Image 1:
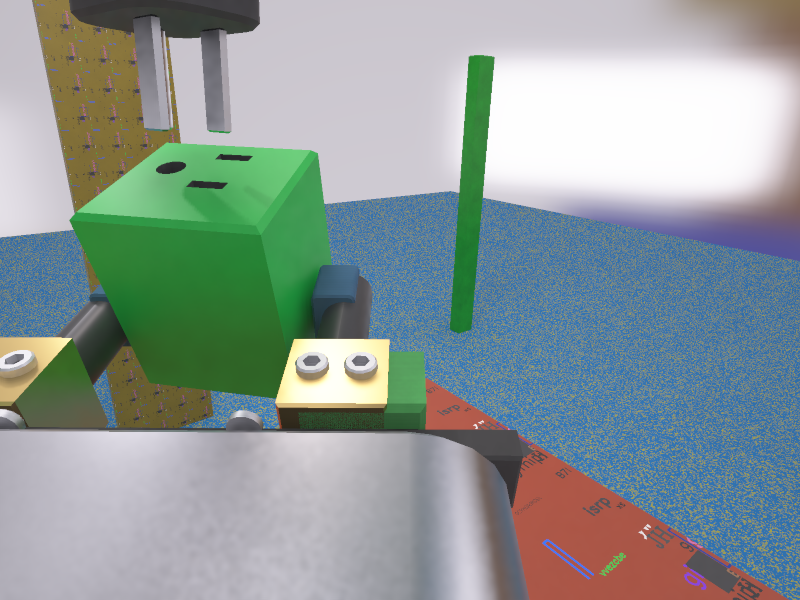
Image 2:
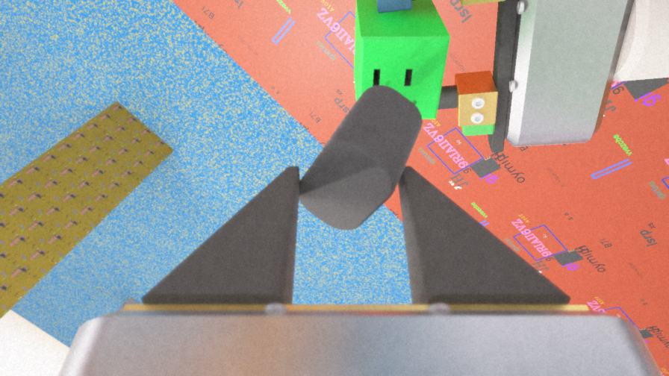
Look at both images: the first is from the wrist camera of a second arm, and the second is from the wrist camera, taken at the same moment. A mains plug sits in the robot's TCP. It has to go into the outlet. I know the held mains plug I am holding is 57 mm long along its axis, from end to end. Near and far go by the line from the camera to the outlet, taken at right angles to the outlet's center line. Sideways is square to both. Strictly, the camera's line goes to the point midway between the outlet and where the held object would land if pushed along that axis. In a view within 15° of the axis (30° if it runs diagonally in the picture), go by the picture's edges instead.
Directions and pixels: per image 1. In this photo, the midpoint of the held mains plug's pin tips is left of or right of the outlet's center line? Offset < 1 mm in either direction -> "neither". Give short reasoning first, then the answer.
Tip at (175, 130), outlet at (197, 169)
Gap along the axis ≈ 7.6 mm
Pushed straight in, it lands at (186, 167)
Its miss has a component of 9.9 px left
Scale that way ≈ 5.13 px/mm
Offset = 9.9 / 5.13 = 1.9 mm
Final answer: Left
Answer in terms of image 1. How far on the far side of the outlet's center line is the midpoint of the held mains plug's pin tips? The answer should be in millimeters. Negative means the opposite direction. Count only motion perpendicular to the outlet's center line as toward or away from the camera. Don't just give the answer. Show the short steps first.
Image 1: tip at (175, 130), outlet at (197, 169)
Image 2: tip at (391, 104), outlet at (391, 89)
Let g be the gap along the axis, d the offset away from image 1's camera, and s the offset to the right in image 1
s ≈ -1.9 mm
In image 1 it looks 7.8 mm out along the axis: 0.92 g + 0.39 d = 7.8
In image 2 it looks -1.4 mm across the axis (right is positive): -0.95 d - 0.31 s = -1.4
Solving: g = 7.6 mm, d = 2.1 mm
Final answer: 2.1
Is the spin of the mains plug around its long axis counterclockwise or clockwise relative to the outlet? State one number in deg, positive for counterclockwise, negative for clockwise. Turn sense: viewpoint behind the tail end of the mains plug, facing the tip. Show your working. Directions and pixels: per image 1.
Across its tip, its midline runs from (139, 129) to (208, 131)
Matched to the outlet, that would run from (153, 130) to (195, 130)
So it's rolled about 30° clockwise
Final answer: -30
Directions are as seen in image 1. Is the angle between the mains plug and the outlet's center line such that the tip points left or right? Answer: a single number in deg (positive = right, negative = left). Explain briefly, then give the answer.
Tip at (175, 130)
20 mm back along its center line: (165, 16)
If it were straight, that would be at (141, 16)
The difference has a component of 24.3 px right
At about 5.97 px/mm, that's 24.3 / 5.97 = 4.1 mm
Its tail end leans asin(4.1 / 20) = 12° that way, so its tip points left
Final answer: -12
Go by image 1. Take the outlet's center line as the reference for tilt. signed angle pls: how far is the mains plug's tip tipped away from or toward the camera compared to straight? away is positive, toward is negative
-18°
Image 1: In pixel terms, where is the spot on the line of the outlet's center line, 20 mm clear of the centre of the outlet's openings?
(167, 65)
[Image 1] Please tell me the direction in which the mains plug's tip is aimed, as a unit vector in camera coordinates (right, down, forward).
[-0.05, 0.95, 0.32]
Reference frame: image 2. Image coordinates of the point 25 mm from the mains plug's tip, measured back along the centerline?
(372, 137)
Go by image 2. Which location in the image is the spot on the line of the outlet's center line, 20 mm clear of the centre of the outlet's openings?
(396, 115)
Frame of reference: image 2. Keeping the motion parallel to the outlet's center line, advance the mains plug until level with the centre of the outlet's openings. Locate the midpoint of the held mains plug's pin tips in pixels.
(389, 95)
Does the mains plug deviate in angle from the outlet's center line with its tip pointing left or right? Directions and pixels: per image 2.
Right
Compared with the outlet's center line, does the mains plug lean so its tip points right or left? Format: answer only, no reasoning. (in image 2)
Right
